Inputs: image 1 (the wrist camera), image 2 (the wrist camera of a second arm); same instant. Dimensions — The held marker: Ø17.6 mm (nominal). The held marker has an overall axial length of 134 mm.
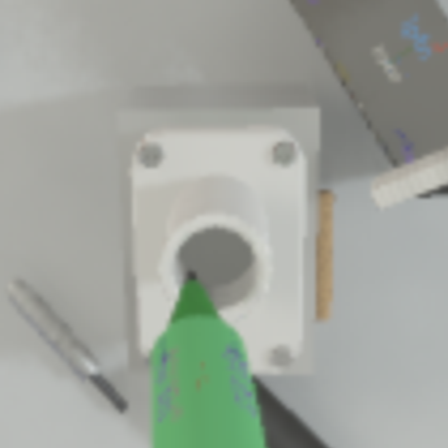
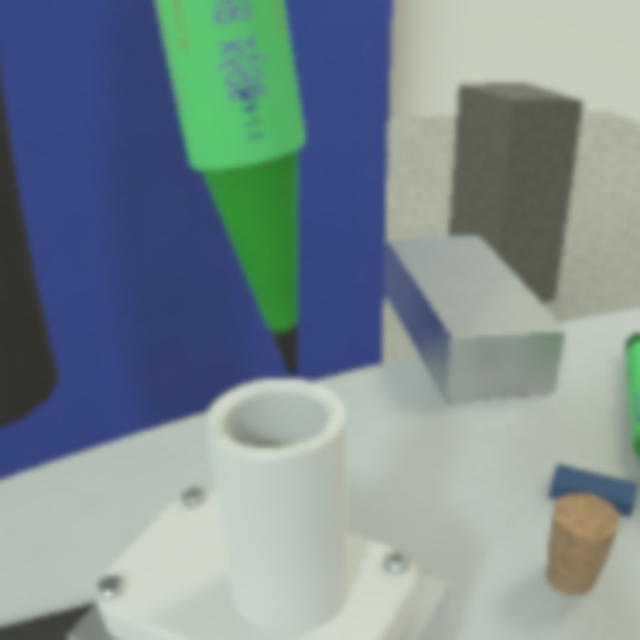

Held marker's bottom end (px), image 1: [190, 273]
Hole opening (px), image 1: [215, 270]
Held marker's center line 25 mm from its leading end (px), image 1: [195, 322]
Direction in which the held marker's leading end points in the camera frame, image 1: [-0.06, -0.48, 0.87]
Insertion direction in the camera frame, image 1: [0.02, -0.39, 0.92]
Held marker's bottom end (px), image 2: [293, 373]
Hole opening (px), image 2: [275, 414]
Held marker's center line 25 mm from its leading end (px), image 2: [266, 245]
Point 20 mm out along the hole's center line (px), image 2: [268, 313]
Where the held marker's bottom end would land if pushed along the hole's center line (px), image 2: [294, 400]
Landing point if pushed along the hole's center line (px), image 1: [190, 266]
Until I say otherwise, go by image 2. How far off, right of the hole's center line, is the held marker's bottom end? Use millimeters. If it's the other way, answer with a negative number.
+3.6
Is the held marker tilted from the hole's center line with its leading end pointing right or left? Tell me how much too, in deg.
7 degrees right
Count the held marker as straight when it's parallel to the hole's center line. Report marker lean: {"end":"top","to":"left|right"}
{"end":"top","to":"left"}
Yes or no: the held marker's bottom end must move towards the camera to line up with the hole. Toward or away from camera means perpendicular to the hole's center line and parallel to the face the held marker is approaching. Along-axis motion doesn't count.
Yes
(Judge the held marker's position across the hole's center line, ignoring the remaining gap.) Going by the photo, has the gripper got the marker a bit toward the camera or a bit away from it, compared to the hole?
A bit away from the camera, 4.1 mm.
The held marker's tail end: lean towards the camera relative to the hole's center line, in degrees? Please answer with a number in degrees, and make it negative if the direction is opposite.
0
